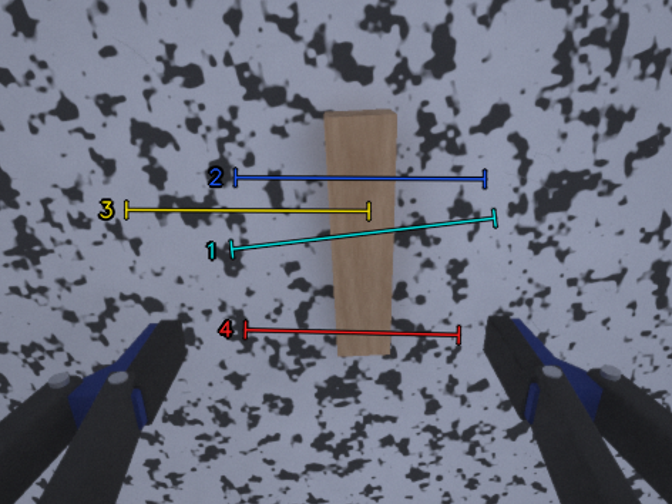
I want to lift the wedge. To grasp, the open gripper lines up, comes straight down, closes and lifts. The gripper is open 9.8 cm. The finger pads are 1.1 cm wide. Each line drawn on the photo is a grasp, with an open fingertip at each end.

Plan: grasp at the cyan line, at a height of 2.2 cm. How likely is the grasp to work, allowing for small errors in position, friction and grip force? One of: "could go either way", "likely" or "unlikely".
unlikely
